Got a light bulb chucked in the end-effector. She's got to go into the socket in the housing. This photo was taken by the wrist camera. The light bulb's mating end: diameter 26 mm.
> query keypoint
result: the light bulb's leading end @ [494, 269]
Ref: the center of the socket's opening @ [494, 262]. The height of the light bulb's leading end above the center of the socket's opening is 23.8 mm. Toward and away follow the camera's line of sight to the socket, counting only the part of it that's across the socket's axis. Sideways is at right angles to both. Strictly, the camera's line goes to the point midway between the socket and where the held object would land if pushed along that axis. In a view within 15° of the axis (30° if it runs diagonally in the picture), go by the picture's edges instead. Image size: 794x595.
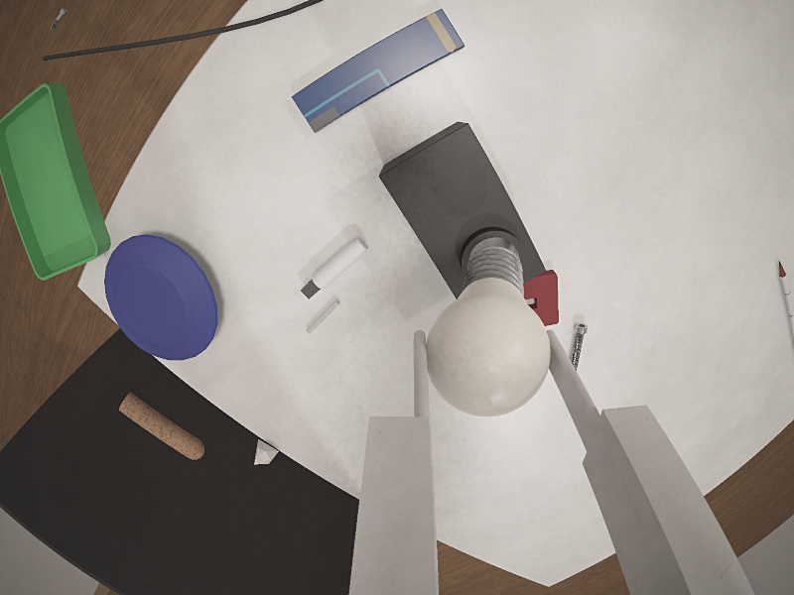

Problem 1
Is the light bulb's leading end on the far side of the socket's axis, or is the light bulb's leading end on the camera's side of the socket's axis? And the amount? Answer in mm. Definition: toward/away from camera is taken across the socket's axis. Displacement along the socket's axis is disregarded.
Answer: 7.4 mm to the camera's side
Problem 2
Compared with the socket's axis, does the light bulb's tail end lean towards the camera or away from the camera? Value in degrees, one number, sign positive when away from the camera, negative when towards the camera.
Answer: 5
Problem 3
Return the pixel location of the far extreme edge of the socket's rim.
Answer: [505, 283]
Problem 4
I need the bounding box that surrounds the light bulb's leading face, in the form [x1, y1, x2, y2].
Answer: [468, 246, 520, 290]
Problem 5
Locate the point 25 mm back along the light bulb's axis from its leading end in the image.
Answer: [492, 303]
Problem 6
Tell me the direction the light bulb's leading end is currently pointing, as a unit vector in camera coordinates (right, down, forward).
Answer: [0.22, -0.59, 0.78]
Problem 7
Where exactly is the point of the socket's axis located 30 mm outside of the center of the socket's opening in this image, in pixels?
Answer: [506, 286]
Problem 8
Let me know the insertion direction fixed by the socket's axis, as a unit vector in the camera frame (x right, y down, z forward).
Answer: [0.02, -0.42, 0.91]
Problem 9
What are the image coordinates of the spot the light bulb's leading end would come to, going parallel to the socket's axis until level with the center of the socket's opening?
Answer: [485, 251]
